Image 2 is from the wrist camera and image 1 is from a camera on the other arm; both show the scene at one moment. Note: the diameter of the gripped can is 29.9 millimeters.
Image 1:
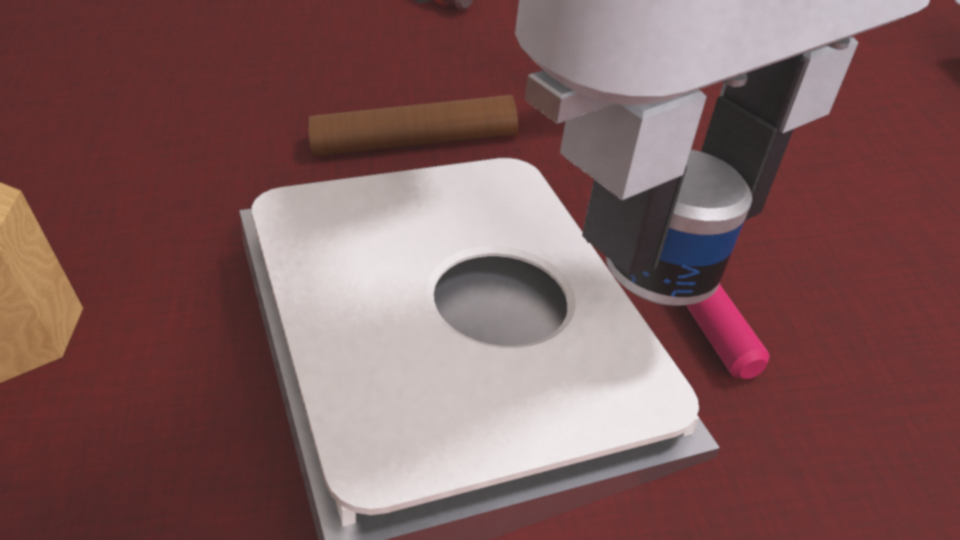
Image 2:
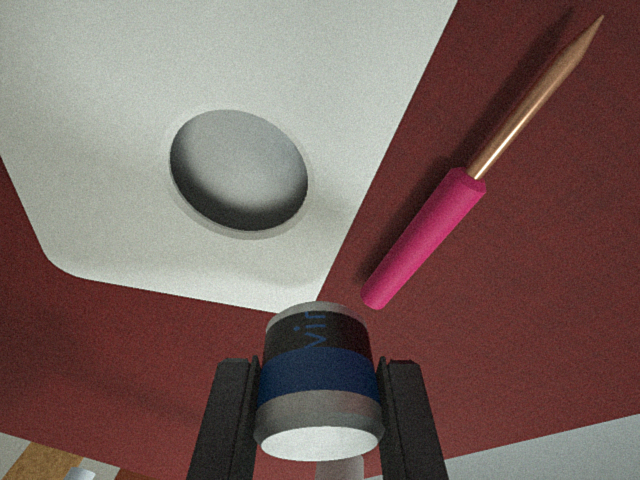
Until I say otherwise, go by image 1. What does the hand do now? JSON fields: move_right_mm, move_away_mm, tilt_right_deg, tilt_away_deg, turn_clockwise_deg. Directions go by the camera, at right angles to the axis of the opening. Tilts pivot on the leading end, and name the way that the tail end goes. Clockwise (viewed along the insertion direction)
{"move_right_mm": -41.3, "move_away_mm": 5.1, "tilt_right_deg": -1, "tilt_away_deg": -2, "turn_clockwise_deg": 0}
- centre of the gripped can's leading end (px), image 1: (660, 272)
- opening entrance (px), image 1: (501, 293)
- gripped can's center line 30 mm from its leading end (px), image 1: (692, 176)
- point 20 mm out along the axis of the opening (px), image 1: (509, 240)
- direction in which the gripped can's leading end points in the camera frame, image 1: [-0.12, 0.76, 0.63]
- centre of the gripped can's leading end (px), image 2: (316, 327)
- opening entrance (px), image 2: (239, 183)
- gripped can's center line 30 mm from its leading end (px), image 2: (319, 445)
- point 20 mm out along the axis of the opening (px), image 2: (220, 226)
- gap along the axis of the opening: 24.7 mm
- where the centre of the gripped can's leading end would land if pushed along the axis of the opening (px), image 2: (317, 267)
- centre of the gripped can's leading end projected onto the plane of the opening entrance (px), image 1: (640, 337)
